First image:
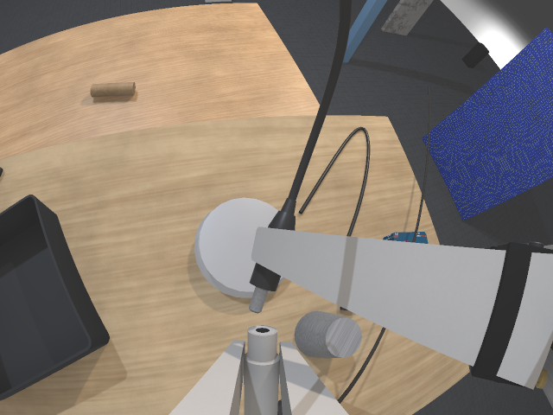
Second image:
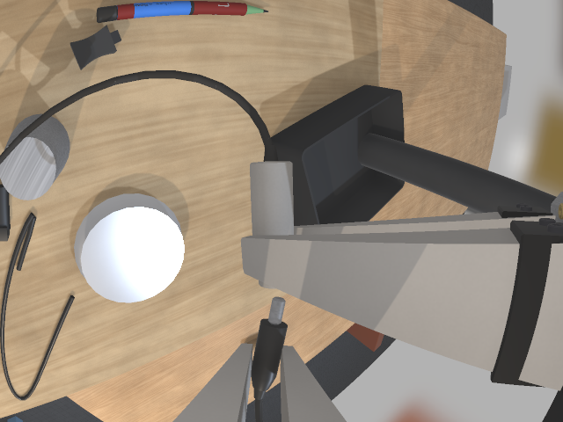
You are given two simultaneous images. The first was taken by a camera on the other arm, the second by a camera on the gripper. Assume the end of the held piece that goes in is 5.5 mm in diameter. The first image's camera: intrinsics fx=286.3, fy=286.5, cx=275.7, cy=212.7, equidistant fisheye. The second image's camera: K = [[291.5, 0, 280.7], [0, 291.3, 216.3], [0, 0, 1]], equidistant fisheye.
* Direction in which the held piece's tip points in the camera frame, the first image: [-0.31, 0.94, -0.10]
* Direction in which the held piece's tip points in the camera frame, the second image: [0.19, -0.98, 0.05]
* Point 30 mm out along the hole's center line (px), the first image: (264, 259)
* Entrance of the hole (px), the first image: (262, 330)
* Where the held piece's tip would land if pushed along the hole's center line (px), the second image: (278, 279)
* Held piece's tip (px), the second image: (279, 298)
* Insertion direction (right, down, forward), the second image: [-0.03, -0.99, -0.14]
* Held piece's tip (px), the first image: (254, 311)
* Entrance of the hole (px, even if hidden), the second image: (274, 282)
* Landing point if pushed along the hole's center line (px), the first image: (254, 329)
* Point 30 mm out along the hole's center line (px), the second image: (277, 347)

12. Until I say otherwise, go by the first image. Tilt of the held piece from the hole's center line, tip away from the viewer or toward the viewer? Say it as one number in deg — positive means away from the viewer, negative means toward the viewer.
-3

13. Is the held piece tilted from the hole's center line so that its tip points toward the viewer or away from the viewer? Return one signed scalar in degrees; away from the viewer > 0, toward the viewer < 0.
-3
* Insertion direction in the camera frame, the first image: [-0.03, 1.00, -0.04]
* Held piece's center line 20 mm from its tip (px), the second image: (270, 342)

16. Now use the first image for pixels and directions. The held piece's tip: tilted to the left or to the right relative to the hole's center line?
Left

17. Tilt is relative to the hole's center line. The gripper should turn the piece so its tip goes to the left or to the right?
So the tip goes to the right.

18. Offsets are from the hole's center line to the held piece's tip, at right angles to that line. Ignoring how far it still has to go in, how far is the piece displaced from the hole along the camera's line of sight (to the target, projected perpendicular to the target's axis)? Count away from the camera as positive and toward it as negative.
+1 mm
